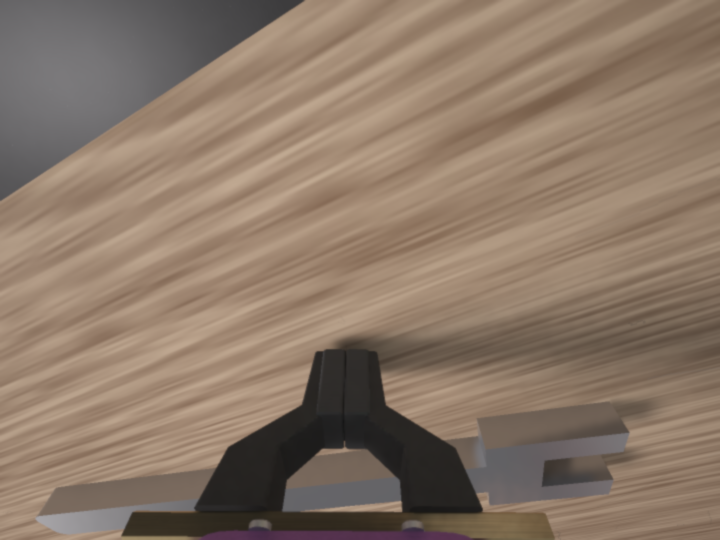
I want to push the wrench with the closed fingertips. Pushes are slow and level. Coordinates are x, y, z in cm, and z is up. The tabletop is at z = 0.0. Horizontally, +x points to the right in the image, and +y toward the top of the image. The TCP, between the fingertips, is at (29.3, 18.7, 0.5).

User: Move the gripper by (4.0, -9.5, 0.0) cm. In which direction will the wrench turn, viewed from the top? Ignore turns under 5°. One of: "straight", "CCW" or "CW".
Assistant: CW
